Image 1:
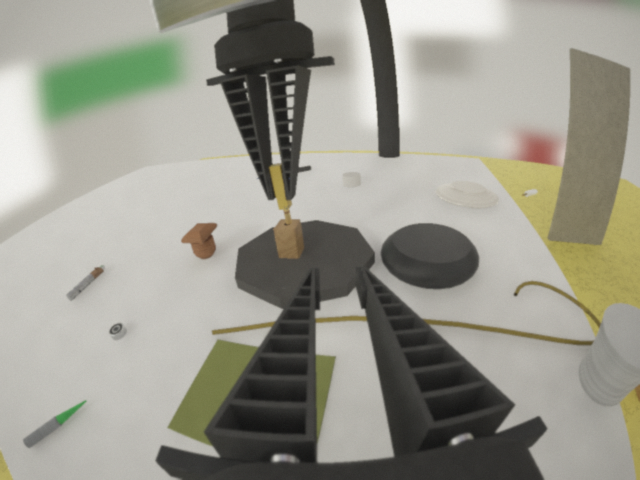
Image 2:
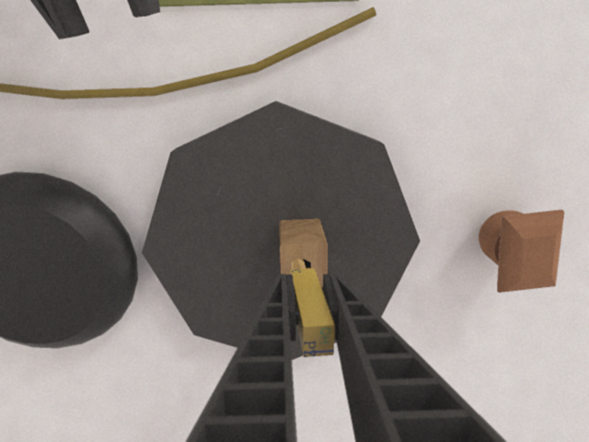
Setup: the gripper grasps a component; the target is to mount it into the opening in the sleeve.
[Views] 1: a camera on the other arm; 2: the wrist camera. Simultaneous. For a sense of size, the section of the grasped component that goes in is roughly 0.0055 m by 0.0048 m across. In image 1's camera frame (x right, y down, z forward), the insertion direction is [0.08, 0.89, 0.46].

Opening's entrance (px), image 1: (287, 224)
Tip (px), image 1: (289, 223)
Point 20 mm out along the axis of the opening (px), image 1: (284, 202)
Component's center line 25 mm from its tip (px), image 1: (283, 195)
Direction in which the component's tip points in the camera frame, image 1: [0.15, 0.88, 0.45]
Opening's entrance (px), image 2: (304, 266)
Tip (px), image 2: (297, 264)
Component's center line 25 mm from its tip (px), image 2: (306, 294)
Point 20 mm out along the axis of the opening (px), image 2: (307, 290)
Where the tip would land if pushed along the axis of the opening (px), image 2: (297, 262)
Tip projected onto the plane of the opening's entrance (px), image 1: (289, 225)

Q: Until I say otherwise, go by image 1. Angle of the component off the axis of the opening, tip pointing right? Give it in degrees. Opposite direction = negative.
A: +3.7

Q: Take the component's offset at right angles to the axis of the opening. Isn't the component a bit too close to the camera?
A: Yes

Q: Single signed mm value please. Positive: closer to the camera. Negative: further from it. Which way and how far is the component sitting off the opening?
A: 2.7

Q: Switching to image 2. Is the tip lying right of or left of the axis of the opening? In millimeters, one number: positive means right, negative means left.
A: -2.5

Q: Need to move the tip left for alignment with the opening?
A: No
